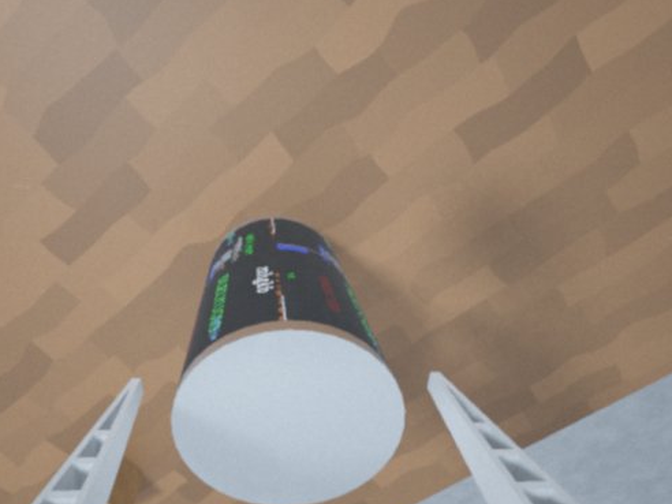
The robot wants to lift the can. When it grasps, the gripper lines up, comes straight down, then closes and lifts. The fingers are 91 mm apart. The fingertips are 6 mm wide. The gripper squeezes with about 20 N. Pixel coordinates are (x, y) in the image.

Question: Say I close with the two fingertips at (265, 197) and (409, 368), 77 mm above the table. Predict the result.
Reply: It slips out as the fingers close.
